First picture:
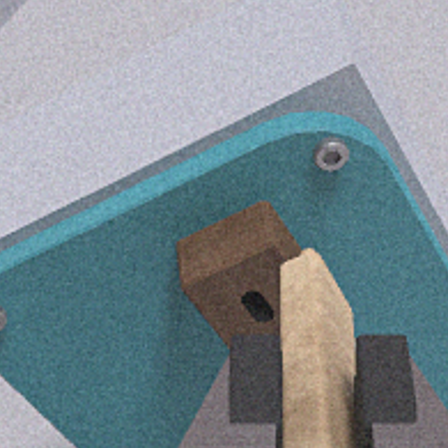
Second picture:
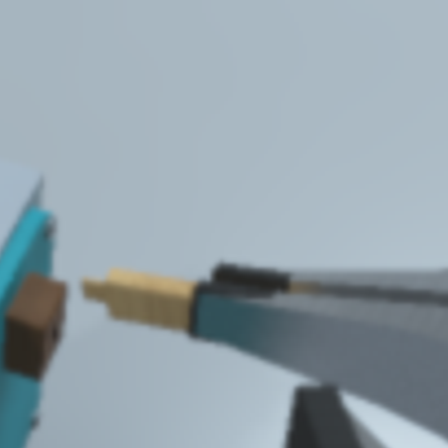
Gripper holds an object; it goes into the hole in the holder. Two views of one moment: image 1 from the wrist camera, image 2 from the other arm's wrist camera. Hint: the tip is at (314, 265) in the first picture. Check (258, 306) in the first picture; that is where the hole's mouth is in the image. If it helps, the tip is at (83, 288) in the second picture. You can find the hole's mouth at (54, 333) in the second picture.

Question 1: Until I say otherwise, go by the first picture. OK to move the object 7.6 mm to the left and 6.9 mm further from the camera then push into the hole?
Not yet. Tilt the object's tail end 6 deg to the right and 11 deg further from the camera, pivoting on its tip. Then make that move, and guide it straight in.
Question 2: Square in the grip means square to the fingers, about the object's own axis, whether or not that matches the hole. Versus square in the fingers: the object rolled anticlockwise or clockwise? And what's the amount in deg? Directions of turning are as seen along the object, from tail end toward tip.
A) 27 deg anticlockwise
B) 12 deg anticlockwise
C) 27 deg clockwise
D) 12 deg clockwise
A
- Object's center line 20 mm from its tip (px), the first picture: (320, 368)
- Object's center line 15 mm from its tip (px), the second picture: (158, 301)
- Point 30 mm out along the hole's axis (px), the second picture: (206, 382)
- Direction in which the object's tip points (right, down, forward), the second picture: [-0.90, -0.20, 0.38]
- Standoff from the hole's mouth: 2.2 mm
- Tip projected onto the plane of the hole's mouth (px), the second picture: (73, 285)
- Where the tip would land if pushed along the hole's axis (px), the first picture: (311, 252)
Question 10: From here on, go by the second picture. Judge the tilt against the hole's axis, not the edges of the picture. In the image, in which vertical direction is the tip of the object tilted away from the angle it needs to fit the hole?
Down
